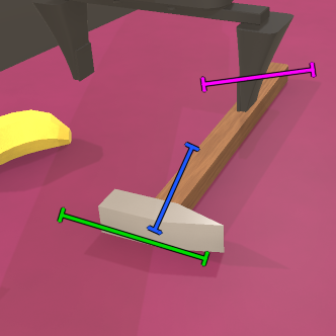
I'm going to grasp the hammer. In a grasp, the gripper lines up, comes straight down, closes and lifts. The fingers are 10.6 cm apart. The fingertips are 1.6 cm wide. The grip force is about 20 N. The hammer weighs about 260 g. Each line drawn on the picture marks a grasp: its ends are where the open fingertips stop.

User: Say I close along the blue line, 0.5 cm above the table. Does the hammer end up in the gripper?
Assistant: No.
